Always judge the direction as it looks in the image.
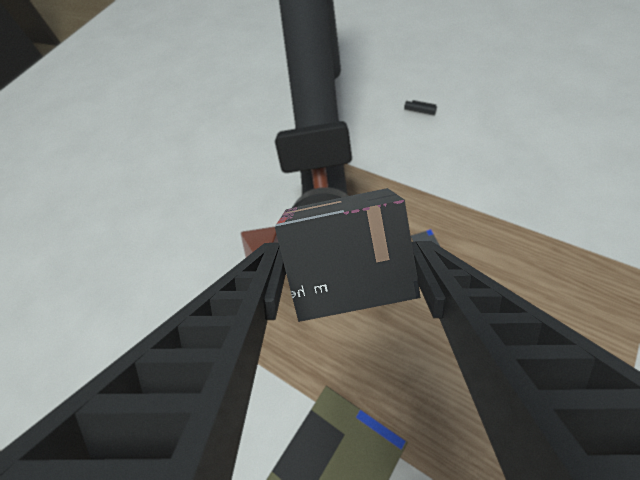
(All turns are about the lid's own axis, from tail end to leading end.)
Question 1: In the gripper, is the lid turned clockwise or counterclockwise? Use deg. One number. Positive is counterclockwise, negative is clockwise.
+11
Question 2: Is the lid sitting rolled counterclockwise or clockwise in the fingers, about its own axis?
Counterclockwise
